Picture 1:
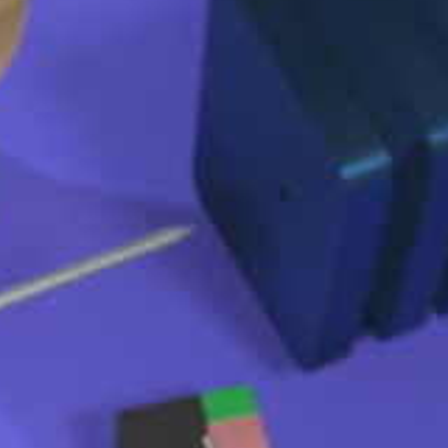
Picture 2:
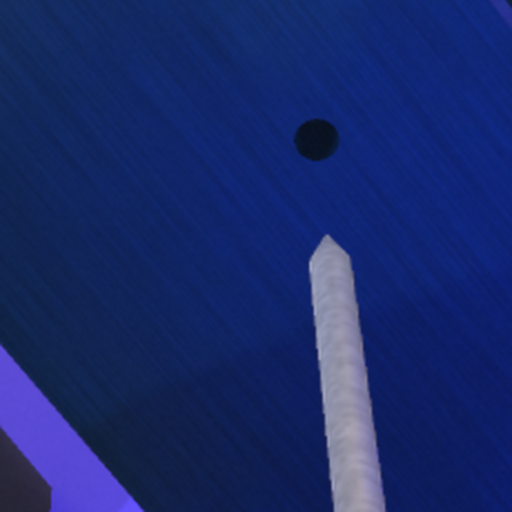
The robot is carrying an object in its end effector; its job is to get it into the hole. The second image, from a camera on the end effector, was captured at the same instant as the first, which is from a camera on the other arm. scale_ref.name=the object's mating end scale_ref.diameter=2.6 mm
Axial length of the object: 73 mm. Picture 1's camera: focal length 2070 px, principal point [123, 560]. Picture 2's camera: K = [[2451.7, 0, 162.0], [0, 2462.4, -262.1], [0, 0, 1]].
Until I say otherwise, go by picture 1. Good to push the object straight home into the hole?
Yes. It's lined up and straight, so guide it straight in.
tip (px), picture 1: [193, 227]
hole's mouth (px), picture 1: [283, 194]
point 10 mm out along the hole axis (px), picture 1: [223, 217]
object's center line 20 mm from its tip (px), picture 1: [70, 274]
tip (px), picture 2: [327, 237]
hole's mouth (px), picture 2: [316, 139]
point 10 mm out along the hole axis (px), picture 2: [325, 203]
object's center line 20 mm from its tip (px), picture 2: [346, 396]
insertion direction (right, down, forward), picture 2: [0.00, -0.25, 0.97]
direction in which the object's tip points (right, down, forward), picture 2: [0.01, -0.24, 0.97]
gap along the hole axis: 0.015 m
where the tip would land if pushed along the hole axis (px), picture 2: [313, 140]
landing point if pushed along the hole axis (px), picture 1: [283, 192]
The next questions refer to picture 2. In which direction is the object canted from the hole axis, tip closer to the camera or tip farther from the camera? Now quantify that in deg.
1° farther
